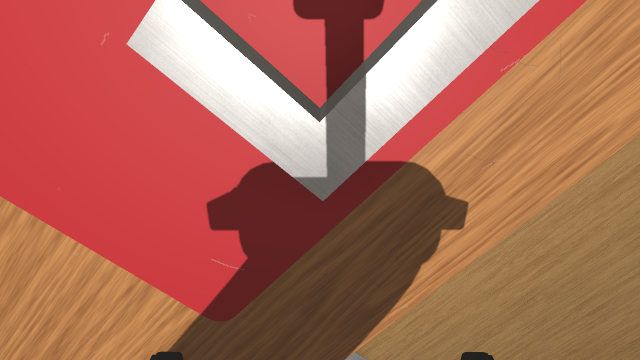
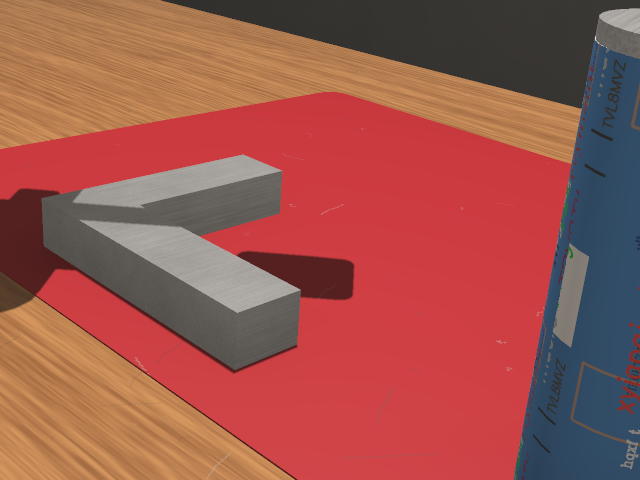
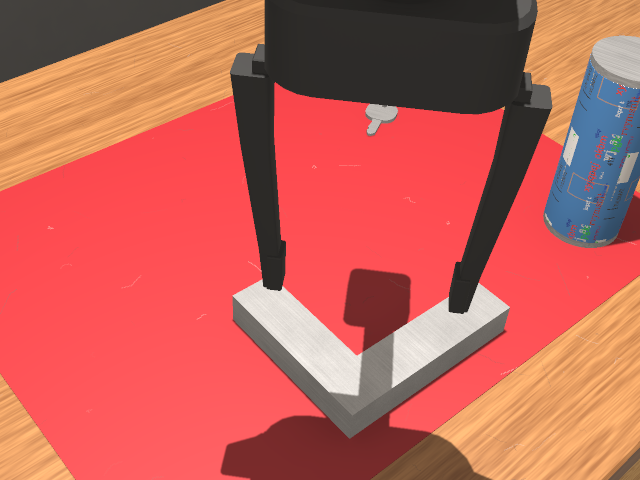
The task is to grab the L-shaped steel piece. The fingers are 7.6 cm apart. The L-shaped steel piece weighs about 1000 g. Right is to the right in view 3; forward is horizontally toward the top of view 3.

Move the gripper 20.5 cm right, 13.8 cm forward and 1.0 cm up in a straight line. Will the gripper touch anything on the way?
No.
